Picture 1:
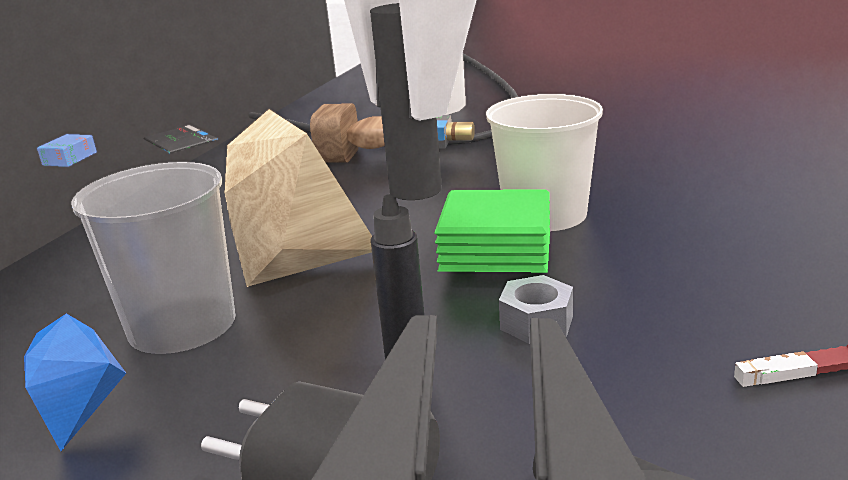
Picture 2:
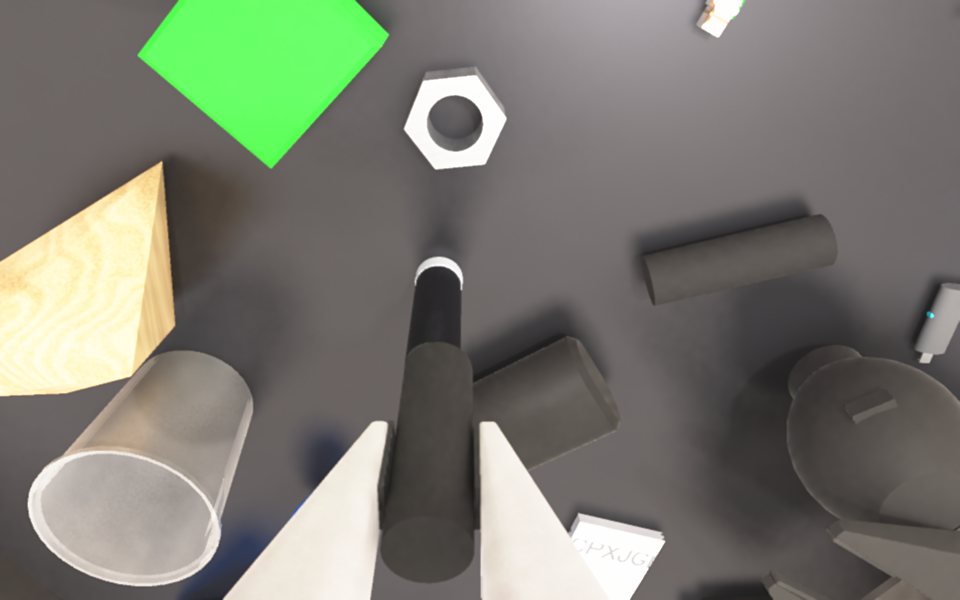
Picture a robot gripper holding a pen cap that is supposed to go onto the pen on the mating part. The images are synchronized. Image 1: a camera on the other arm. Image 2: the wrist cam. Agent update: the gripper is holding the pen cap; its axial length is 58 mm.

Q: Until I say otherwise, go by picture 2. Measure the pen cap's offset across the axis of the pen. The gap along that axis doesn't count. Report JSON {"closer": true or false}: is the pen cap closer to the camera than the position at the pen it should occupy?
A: {"closer": true}
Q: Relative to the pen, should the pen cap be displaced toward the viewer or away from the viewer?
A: Away from the viewer
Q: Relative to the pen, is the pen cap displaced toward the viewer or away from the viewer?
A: Toward the viewer
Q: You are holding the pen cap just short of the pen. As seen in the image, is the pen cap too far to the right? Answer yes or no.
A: Yes
